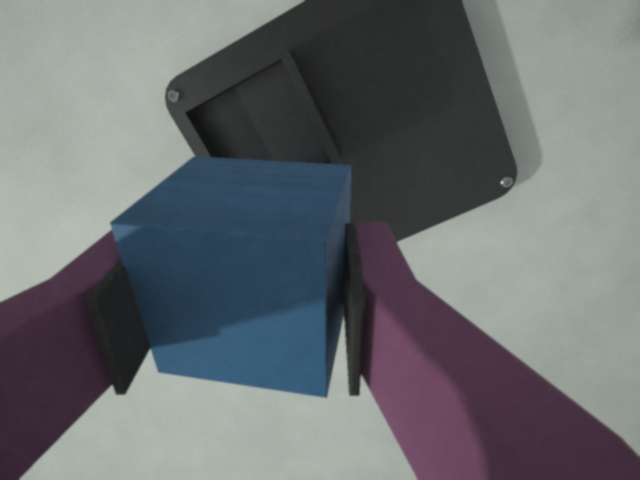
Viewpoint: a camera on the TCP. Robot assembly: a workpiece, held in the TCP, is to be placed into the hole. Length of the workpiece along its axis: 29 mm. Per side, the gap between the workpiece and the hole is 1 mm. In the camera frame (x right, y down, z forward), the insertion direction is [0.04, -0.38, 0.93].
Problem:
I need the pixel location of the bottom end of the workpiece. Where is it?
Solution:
[275, 230]
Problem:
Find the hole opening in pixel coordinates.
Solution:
[259, 137]
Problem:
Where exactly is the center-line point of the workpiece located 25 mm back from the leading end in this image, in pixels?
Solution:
[235, 303]
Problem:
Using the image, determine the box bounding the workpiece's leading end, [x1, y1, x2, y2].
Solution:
[193, 156, 351, 296]
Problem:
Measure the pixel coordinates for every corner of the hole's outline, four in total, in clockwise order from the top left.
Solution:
[184, 112], [280, 58], [331, 162], [240, 207]
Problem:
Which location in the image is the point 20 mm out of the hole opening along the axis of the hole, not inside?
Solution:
[246, 148]
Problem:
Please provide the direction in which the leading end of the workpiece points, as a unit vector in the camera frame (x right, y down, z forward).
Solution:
[0.18, -0.52, 0.84]
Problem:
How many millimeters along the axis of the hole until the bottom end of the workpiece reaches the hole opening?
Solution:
Hard to tell when looking along the axis: probably 45 to 60 mm. A side view would help.
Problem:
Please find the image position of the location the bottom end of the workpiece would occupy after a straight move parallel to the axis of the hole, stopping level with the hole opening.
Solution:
[296, 178]
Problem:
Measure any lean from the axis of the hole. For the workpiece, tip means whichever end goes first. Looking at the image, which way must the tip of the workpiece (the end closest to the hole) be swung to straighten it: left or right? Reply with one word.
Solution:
left
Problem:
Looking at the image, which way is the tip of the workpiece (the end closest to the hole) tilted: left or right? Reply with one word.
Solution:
right
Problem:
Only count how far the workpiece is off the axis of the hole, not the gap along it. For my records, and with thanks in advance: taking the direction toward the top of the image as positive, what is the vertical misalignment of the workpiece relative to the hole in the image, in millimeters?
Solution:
-13.2 mm
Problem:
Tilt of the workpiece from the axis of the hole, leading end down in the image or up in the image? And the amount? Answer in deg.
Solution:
up, 10 deg
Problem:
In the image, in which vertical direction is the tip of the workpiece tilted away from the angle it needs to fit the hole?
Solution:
Up
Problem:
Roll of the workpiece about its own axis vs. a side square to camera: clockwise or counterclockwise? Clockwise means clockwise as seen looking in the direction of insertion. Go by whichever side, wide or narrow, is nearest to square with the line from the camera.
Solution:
counterclockwise
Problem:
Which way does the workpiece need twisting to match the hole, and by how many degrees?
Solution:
Counterclockwise, 27°
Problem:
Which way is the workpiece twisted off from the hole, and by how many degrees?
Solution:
Clockwise, 27°
